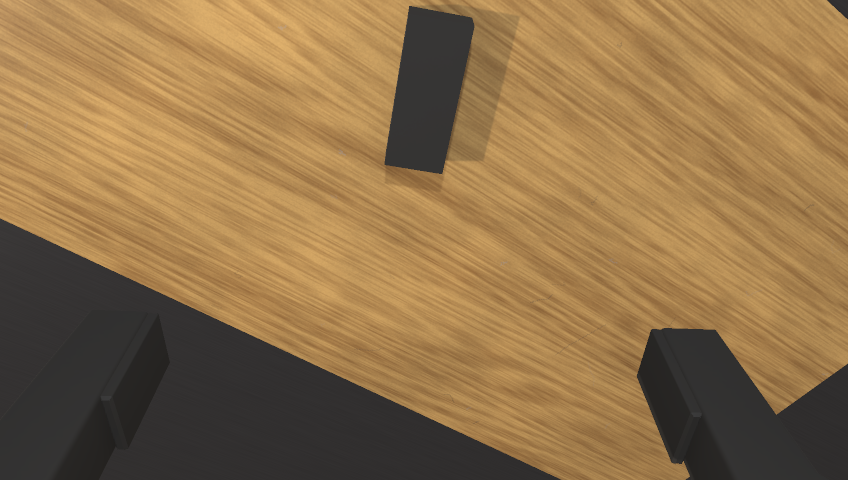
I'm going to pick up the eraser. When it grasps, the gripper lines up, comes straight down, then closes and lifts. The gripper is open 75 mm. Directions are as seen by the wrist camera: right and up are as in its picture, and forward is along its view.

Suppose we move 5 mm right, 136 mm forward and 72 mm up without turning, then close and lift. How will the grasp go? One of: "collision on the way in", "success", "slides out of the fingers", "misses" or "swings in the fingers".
success

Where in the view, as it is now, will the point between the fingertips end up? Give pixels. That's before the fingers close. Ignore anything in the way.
(429, 92)

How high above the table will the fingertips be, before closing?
8 mm

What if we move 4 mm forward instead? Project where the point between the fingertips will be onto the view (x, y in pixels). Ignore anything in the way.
(407, 340)

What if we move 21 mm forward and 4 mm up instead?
(409, 302)

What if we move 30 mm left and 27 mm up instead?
(214, 173)

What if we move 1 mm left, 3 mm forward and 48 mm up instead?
(400, 42)

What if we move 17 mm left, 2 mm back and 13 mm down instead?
(292, 434)

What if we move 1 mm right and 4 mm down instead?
(414, 369)
